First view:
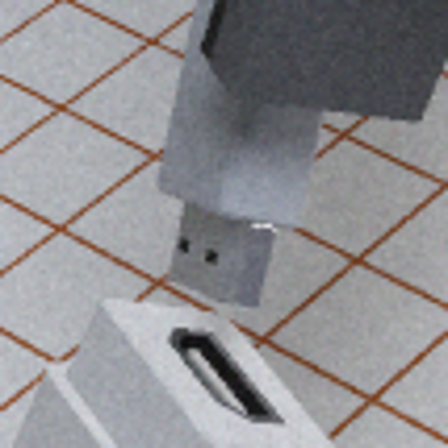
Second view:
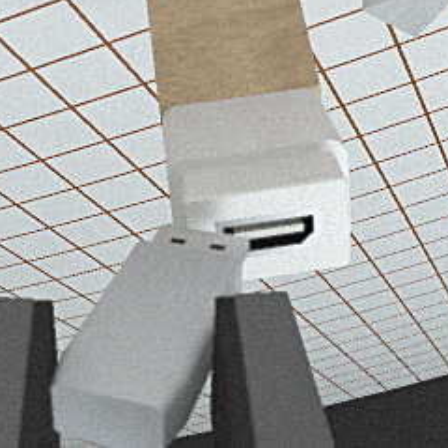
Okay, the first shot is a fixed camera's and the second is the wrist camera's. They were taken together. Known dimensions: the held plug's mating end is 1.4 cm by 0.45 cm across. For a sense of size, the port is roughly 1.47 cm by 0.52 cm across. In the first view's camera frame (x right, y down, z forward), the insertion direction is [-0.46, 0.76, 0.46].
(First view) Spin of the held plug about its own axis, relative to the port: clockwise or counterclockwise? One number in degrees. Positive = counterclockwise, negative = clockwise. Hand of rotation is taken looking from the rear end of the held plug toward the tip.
-7
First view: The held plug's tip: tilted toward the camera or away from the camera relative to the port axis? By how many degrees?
Toward, 16°
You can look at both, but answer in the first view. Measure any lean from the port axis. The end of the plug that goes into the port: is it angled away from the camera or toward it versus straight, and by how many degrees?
Toward the camera, 16°
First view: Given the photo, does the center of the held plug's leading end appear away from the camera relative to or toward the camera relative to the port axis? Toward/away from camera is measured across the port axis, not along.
Away
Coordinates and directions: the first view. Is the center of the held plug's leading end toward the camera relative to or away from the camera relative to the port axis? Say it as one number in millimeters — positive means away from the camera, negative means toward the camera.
9.5
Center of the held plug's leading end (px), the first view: (207, 293)
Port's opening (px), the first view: (220, 374)
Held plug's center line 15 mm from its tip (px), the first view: (238, 154)
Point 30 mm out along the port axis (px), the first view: (343, 126)
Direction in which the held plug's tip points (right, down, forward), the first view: [-0.25, 0.94, 0.23]
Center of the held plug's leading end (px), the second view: (205, 242)
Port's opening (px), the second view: (269, 234)
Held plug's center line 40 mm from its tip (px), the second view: (114, 405)
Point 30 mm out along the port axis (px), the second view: (299, 344)
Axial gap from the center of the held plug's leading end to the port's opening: 3.6 mm
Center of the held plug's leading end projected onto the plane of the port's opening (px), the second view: (203, 230)
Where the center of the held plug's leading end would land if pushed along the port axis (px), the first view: (193, 320)
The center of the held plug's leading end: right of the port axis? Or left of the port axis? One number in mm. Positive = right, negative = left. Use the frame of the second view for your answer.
-10.1
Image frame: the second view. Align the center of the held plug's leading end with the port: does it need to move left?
No
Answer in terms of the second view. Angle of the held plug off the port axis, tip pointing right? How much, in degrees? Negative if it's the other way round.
20
